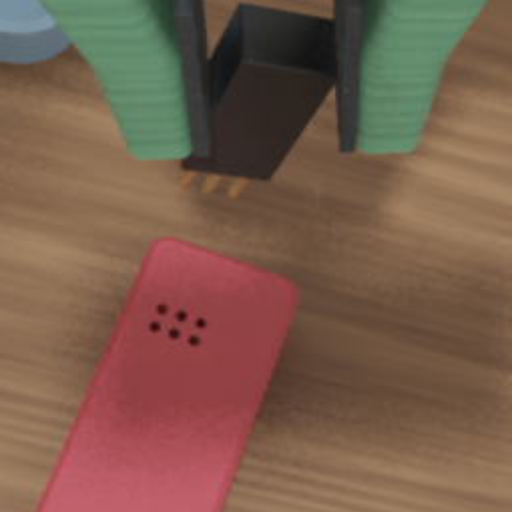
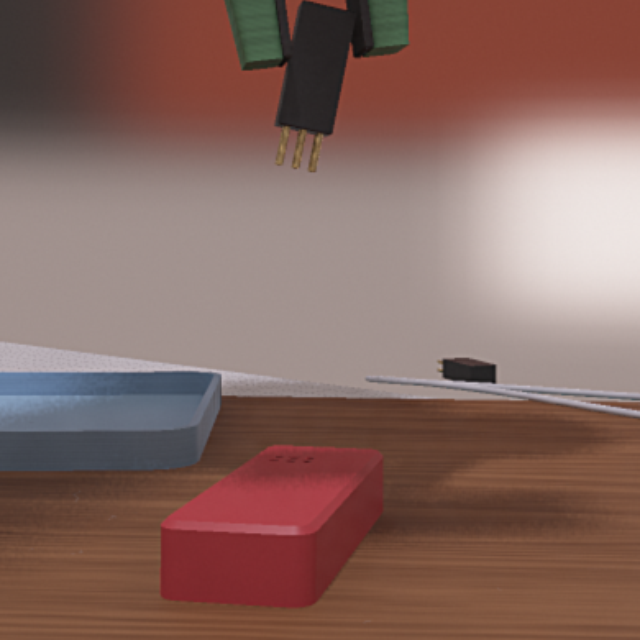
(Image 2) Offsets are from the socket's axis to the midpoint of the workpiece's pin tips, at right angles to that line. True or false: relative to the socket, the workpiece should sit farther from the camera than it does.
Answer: True
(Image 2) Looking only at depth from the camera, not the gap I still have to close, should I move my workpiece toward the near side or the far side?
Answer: Toward the far side.
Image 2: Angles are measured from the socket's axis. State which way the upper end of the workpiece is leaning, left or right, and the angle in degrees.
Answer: Right, 11 degrees
